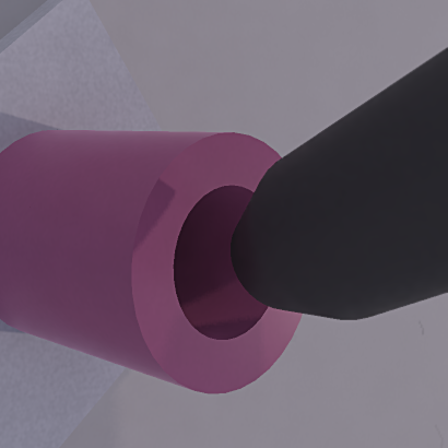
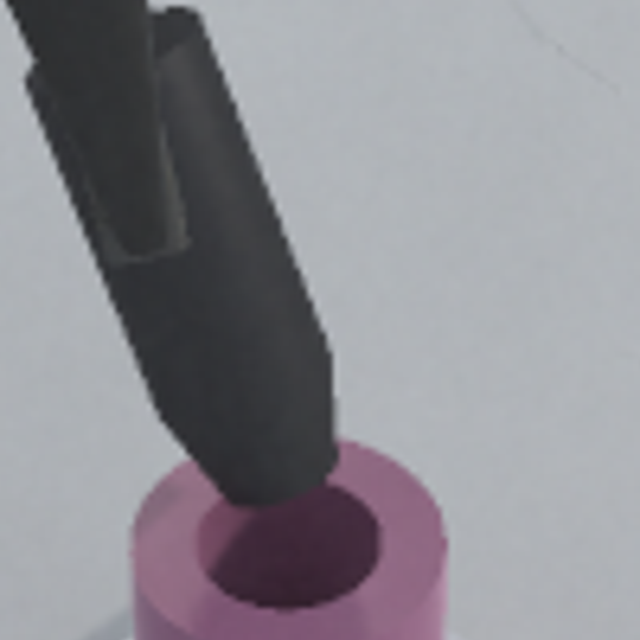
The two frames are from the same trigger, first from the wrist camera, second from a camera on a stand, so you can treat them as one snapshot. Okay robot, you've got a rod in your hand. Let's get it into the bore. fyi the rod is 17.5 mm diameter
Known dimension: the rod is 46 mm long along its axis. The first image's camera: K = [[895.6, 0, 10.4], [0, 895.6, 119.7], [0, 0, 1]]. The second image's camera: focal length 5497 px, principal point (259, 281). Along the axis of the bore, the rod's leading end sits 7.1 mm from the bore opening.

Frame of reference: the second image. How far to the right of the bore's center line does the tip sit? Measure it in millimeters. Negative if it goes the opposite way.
-0.4
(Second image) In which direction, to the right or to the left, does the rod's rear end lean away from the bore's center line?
Left
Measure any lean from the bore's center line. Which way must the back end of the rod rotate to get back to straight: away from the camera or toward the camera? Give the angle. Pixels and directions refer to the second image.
Toward the camera, 22°
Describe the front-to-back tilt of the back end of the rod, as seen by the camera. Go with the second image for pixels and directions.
Leaning away from the camera
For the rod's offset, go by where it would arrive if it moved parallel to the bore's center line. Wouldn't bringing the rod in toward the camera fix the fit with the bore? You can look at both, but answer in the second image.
Yes
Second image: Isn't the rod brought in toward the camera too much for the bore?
No
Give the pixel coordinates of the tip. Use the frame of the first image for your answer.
(277, 258)
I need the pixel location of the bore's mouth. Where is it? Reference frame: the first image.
(229, 262)
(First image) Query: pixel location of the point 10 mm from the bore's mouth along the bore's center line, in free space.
(300, 274)
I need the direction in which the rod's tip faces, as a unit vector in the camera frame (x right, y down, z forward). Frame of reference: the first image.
[-0.26, 0.39, 0.89]
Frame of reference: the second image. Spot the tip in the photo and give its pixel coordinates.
(282, 479)
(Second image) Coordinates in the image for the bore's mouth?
(288, 542)
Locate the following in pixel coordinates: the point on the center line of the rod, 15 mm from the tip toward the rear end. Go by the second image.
(227, 340)
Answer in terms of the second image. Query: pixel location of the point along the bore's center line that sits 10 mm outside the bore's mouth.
(286, 467)
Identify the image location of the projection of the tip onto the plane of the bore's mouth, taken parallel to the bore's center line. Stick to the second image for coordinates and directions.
(283, 532)
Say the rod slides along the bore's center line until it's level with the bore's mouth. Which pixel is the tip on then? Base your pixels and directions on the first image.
(228, 250)
